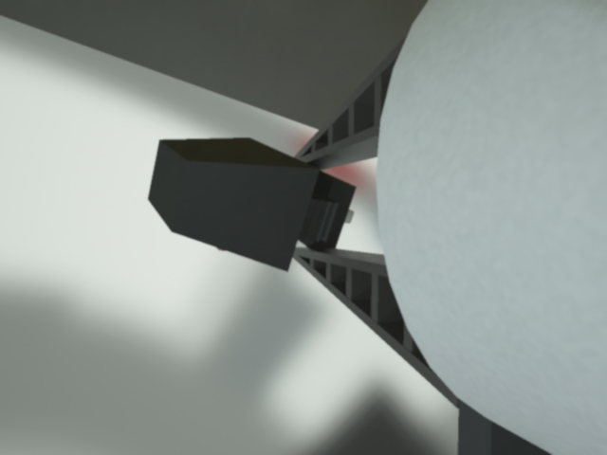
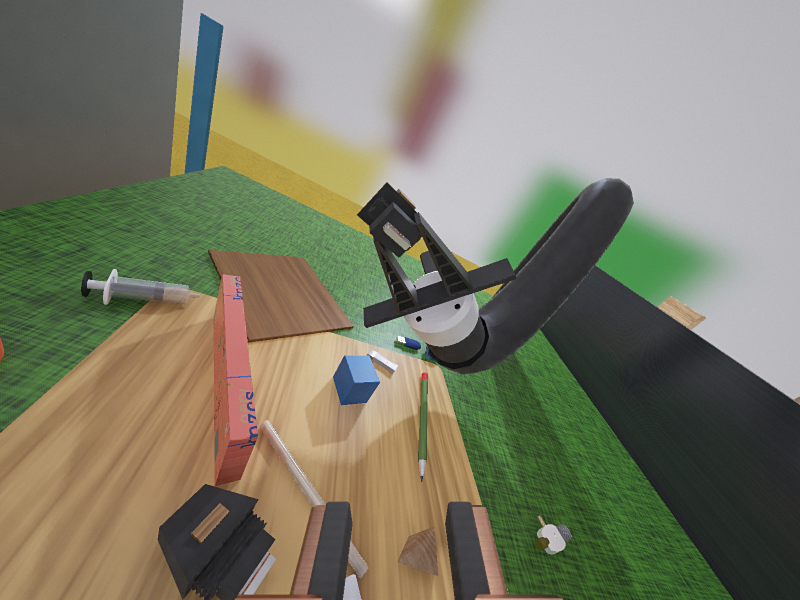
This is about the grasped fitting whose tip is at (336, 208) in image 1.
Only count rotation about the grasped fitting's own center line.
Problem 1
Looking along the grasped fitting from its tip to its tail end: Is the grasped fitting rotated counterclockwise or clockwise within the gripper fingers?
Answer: Counterclockwise
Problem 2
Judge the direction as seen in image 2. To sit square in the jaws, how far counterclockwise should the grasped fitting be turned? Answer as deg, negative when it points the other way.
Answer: -21
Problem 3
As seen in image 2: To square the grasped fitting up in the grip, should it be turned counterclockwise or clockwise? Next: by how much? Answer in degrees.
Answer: Clockwise, 21°
